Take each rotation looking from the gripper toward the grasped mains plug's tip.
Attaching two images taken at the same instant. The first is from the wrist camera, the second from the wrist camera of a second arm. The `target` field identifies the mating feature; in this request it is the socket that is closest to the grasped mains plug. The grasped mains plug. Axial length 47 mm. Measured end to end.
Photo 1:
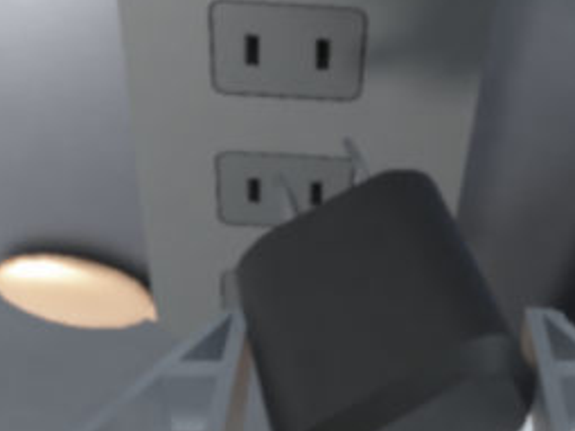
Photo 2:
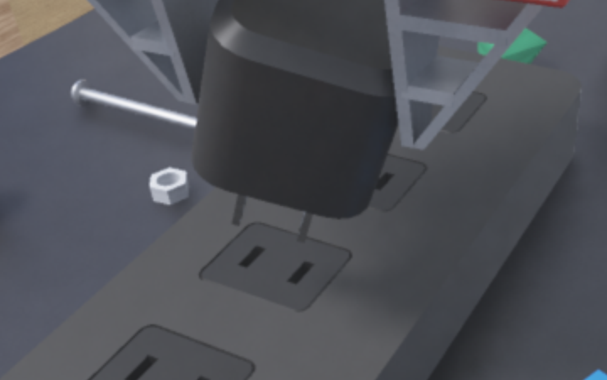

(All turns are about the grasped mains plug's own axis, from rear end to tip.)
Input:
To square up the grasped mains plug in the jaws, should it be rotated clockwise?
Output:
Yes
